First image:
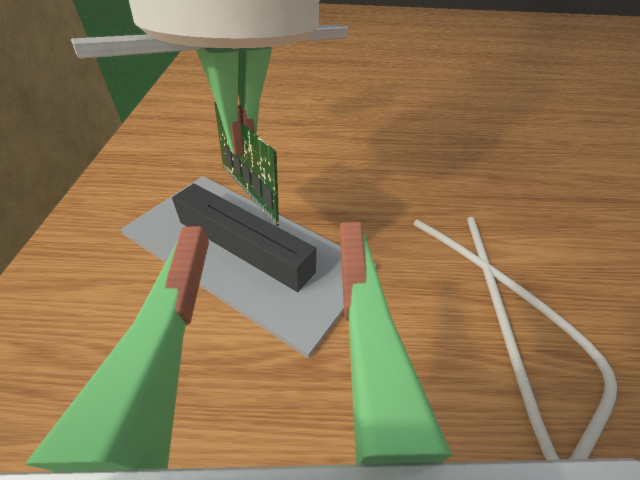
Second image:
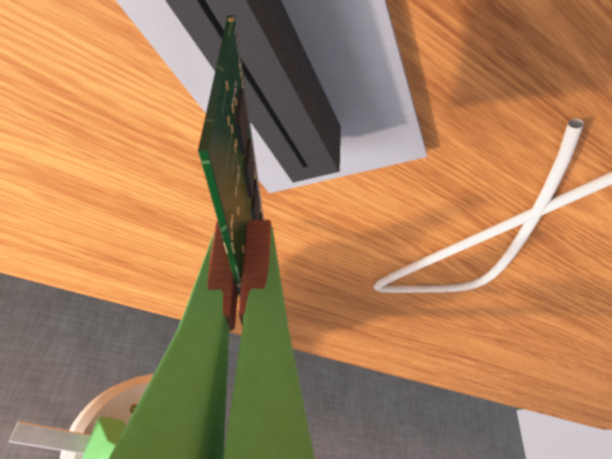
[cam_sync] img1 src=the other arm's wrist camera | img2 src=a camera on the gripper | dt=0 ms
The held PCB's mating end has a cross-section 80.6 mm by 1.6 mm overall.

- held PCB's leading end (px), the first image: x=248, y=193
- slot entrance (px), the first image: x=250, y=227
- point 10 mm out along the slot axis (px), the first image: x=248, y=217
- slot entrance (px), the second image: x=257, y=90
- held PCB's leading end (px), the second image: x=252, y=156
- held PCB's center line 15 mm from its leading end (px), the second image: x=249, y=193
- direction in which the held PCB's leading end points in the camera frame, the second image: [-0.02, -0.78, 0.63]
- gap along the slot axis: 30 mm
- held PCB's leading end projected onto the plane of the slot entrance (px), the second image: x=264, y=91
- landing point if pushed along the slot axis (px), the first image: x=253, y=226
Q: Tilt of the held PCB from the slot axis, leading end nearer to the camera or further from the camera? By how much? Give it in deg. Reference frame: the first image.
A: nearer, 7°
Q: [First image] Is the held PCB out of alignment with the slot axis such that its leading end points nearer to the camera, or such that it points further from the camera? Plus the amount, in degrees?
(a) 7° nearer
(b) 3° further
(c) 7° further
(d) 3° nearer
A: a
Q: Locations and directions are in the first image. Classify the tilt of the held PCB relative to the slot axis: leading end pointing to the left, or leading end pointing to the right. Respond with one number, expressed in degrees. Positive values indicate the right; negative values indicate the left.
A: -3
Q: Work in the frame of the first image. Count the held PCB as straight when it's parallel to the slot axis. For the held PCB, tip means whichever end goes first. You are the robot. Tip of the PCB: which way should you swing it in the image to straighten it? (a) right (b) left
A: a
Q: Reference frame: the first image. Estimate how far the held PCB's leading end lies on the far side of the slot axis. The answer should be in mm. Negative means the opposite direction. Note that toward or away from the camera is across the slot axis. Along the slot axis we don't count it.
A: +1
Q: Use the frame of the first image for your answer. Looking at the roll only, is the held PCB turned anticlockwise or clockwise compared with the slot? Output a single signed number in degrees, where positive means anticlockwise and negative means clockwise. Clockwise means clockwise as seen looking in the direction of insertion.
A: -23
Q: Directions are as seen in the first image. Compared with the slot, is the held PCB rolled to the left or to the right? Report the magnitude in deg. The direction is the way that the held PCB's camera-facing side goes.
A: left, 23°
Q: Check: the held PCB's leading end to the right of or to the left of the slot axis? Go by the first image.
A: right
